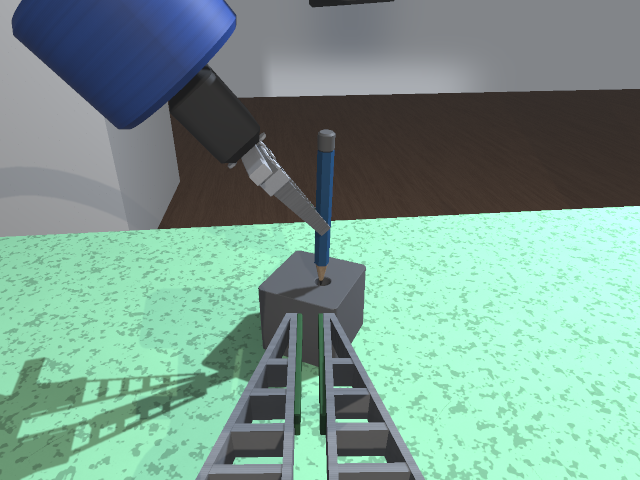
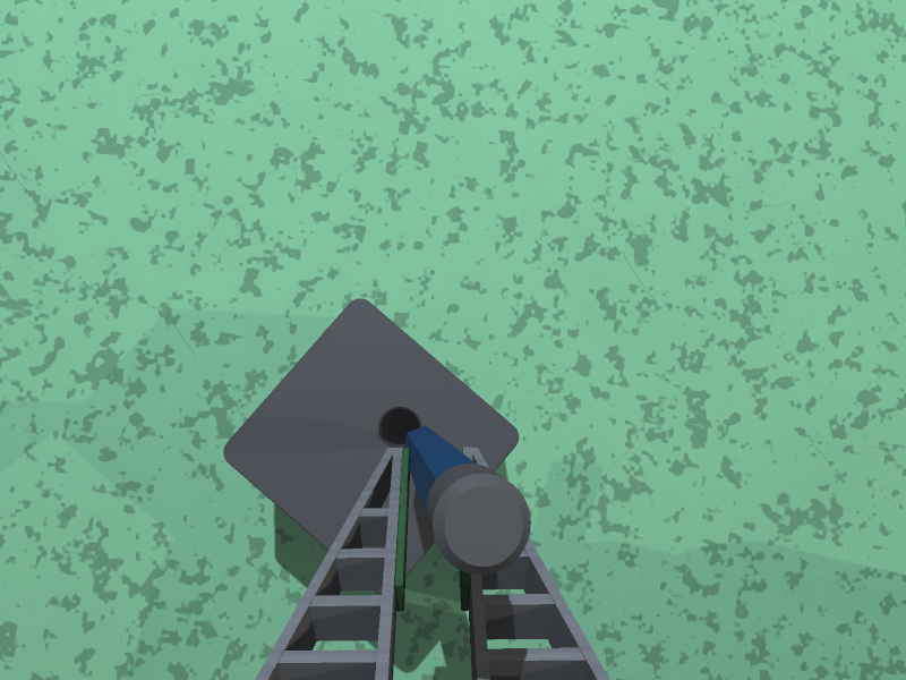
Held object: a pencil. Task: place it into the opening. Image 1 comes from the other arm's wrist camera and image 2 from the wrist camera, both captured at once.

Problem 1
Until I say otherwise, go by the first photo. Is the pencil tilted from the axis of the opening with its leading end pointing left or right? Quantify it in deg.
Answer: left, 2°
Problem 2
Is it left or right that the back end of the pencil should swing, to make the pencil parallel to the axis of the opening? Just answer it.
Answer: left
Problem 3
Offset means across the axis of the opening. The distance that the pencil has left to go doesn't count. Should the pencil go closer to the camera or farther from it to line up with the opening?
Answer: Farther
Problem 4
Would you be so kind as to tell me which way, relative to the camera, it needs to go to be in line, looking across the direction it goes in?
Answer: Away from the camera
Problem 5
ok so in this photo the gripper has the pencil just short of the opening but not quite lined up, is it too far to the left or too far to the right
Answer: too far to the left
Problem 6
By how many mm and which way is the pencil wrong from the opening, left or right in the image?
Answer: 1 mm left
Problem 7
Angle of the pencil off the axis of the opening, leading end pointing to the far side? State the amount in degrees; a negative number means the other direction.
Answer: 5
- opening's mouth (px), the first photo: (322, 281)
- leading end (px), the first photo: (320, 284)
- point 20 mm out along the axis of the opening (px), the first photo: (322, 253)
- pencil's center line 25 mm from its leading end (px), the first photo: (322, 251)
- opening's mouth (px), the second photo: (399, 429)
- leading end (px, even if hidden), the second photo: (417, 439)
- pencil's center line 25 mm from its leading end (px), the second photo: (424, 449)
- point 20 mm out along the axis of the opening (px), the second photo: (394, 435)
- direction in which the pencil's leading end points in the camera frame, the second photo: [-0.11, 0.07, 0.99]
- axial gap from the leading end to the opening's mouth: 1 mm
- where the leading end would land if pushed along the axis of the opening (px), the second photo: (417, 439)
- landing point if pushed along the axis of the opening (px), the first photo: (320, 285)
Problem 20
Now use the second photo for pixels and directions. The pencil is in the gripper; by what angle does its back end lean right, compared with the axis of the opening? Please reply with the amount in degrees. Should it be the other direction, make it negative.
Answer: 5
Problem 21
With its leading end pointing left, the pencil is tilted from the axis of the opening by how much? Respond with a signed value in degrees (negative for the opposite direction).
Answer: 5
